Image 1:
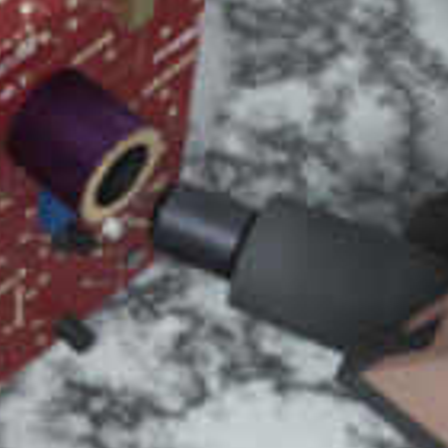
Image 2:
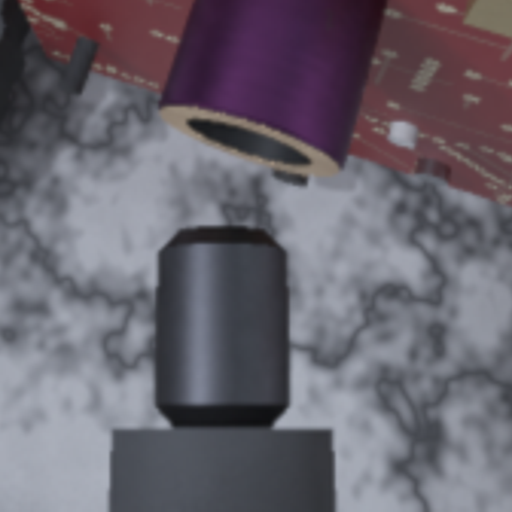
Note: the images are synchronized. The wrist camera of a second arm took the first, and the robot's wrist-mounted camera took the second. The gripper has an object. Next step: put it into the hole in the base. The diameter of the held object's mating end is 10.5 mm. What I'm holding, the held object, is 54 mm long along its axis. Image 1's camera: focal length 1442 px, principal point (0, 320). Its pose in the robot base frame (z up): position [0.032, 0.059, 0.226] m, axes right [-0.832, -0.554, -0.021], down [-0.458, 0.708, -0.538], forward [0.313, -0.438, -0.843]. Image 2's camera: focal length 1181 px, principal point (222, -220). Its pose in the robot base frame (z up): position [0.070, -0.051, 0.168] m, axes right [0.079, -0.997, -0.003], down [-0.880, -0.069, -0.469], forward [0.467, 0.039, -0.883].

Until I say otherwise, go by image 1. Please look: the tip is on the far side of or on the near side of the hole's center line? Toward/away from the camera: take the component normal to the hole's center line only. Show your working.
Image 1: tip at (158, 211), hole at (121, 175)
Image 2: tip at (222, 232), hole at (248, 142)
Let g be the gap along the axis, d the offset away from image 1's camera, and s the offset downward in image 1
s ≈ 0.7 mm
In image 1 it looks 7.0 mm out along the axis: 0.92 g + 0.4 d = 7.0
In image 2 it looks 0.1 mm across the axis (right is positive): 0.55 d - 0.84 s = 0.1
Solving: g = 7.1 mm, d = 1.3 mm
So: far side

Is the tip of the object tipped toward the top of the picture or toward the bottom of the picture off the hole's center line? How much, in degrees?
down, 16 degrees

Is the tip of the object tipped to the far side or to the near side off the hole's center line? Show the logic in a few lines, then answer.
If it were straight, the object would be seen about 68° from end-on
It's seen about 77° from end-on
Its back end leans 77 - 68 = 9° to the far side, so its tip points to the near side
So: near side

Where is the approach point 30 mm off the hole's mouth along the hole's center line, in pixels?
(287, 306)

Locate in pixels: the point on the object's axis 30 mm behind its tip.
(365, 295)

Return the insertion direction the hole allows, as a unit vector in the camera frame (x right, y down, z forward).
[-0.68, -0.61, 0.40]

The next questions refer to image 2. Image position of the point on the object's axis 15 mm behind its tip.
(222, 444)

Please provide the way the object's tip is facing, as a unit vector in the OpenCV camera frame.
[0.00, -0.88, 0.48]

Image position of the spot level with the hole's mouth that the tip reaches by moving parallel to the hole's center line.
(248, 145)

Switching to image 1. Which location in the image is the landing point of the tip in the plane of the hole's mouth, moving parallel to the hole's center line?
(121, 181)
